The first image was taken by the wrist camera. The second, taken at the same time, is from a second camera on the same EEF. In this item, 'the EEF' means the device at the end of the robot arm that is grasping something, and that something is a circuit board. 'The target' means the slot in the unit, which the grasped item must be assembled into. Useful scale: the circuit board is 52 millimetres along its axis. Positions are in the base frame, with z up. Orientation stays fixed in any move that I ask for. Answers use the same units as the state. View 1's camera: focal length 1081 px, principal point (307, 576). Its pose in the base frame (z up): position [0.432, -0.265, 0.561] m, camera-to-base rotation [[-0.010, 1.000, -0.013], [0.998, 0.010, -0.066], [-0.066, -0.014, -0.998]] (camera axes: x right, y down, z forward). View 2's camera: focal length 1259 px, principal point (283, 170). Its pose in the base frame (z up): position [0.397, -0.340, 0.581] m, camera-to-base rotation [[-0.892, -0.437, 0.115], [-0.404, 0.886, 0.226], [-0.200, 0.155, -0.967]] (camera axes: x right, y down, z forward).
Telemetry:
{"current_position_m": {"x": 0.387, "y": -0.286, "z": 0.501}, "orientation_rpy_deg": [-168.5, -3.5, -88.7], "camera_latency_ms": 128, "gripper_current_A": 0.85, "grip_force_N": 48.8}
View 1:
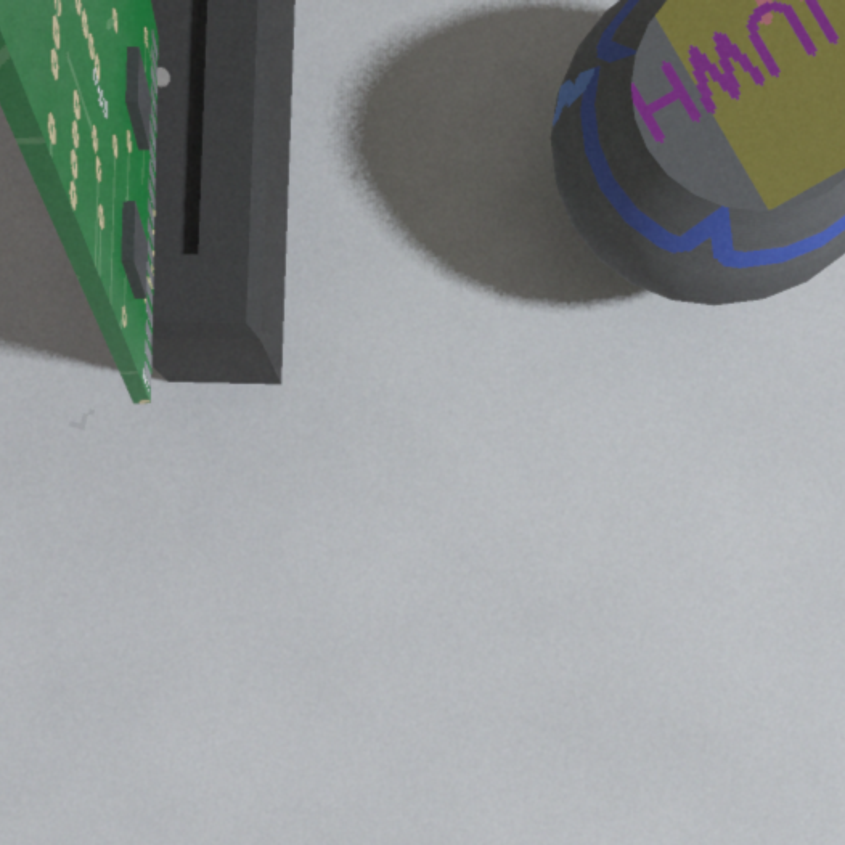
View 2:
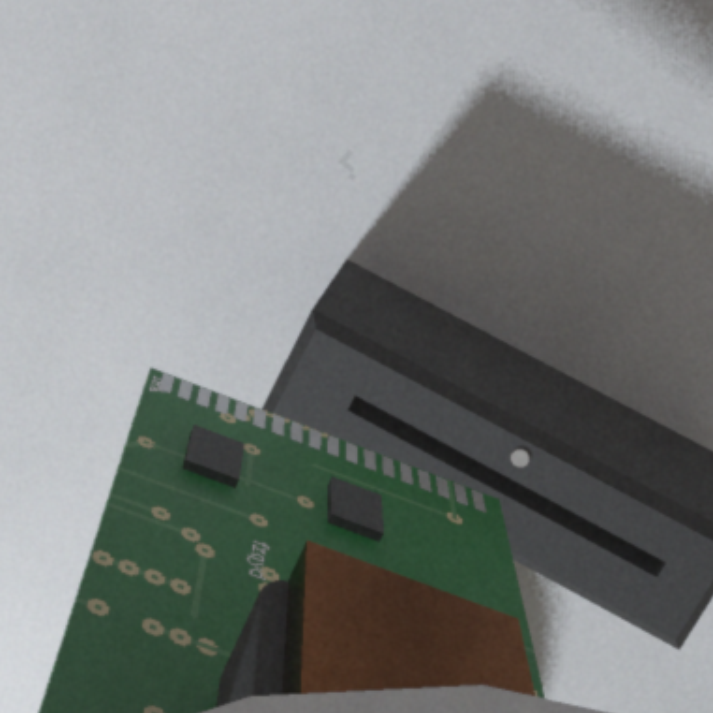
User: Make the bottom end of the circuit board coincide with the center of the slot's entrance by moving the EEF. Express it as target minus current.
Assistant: {"x": -0.021, "y": 0.002, "z": -0.016}
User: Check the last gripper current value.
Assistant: 0.85 A
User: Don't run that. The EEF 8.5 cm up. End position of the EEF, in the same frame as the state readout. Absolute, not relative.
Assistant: {"x": 0.387, "y": -0.286, "z": 0.586}
